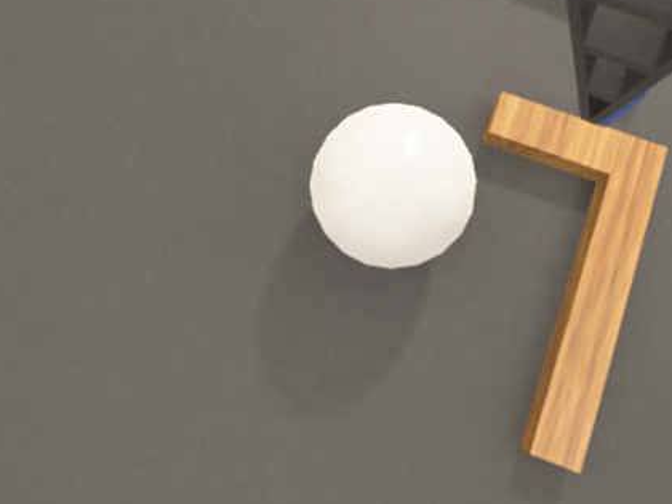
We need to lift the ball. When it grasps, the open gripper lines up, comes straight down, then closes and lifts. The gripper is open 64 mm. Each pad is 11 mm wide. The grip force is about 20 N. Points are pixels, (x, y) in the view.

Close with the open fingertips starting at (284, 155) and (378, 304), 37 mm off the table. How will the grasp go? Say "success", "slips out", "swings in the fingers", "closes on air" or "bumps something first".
slips out
